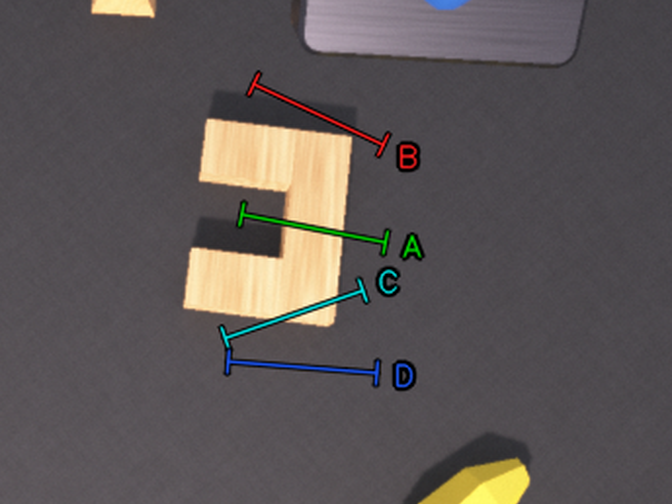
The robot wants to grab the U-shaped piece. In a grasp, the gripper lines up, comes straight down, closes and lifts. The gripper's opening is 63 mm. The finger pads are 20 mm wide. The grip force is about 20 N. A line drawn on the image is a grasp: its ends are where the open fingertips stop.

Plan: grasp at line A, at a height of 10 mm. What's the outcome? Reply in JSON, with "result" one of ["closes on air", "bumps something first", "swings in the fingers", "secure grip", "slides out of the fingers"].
{"result": "secure grip"}
